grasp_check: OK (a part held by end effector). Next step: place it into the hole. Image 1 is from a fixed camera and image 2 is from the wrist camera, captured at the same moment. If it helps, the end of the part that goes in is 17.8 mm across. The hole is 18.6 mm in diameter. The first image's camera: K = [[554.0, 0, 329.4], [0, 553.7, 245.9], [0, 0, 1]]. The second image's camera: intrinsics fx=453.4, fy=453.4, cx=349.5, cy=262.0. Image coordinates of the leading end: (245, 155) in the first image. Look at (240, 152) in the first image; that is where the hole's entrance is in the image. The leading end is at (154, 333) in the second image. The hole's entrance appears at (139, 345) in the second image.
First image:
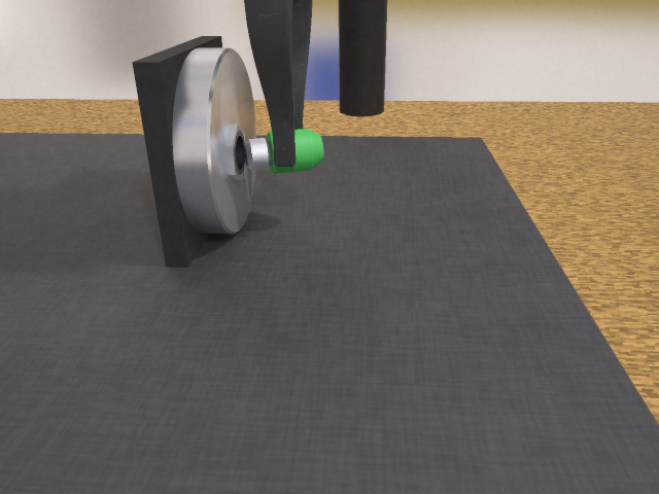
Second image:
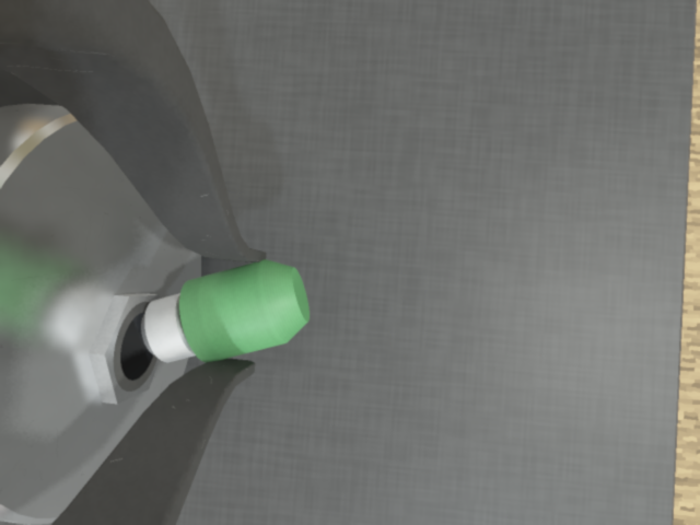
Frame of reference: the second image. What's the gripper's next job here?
Tilt the part's back end 20° down in the image and 5° farther from the camera, pivoting on its leading end. Shift the part 3.8 mm down in the image and 2.1 mm closer to the camera. Then slide it straight in.
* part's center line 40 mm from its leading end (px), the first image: (315, 148)
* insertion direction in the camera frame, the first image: [-1.00, -0.03, 0.09]
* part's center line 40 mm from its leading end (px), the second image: (290, 297)
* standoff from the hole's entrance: 2.3 mm
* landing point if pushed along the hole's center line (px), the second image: (146, 332)
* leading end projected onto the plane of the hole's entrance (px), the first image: (241, 155)
